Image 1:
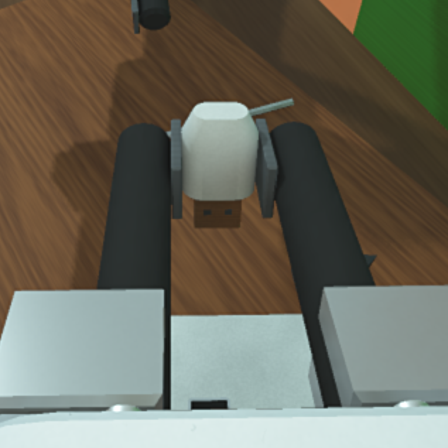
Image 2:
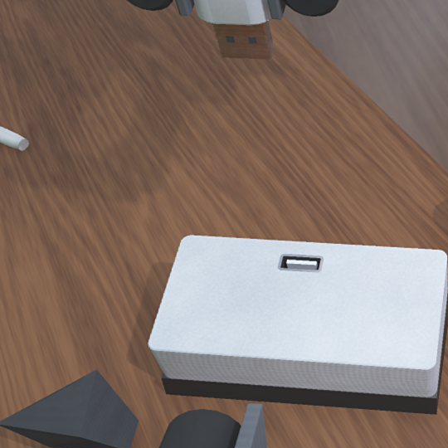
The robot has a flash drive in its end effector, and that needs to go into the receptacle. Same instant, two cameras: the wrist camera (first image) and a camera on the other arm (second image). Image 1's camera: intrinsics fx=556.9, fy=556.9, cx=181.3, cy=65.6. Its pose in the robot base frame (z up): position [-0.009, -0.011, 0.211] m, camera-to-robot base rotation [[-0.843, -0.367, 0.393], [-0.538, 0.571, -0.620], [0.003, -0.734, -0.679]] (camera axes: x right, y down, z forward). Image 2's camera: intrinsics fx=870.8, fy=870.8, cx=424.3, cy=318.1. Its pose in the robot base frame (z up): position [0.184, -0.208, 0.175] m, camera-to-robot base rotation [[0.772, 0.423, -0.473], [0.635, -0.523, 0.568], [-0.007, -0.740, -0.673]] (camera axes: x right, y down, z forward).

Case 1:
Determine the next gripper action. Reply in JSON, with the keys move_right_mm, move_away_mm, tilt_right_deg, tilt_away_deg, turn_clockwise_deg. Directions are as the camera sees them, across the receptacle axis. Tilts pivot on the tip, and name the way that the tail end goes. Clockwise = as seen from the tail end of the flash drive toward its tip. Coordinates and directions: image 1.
{"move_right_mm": 0.0, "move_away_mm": 0.0, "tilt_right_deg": 0, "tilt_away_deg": 0, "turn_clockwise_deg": 0}

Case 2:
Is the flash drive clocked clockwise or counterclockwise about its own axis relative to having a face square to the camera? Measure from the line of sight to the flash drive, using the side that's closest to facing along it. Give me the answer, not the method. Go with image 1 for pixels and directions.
Counterclockwise
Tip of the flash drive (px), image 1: (216, 222)
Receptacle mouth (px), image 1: (209, 407)
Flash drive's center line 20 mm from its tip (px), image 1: (218, 161)
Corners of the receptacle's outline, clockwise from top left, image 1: (190, 400), (227, 400), (228, 415), (191, 415)
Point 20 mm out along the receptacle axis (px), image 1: (210, 370)
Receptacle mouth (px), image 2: (300, 263)
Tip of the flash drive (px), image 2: (248, 53)
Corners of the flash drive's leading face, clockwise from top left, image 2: (225, 45), (274, 47), (271, 60), (221, 58)
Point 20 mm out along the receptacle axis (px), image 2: (290, 222)
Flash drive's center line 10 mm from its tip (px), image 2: (239, 18)
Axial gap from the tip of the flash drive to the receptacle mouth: 83 mm
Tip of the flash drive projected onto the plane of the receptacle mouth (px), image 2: (300, 263)
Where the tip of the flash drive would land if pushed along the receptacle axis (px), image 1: (209, 407)
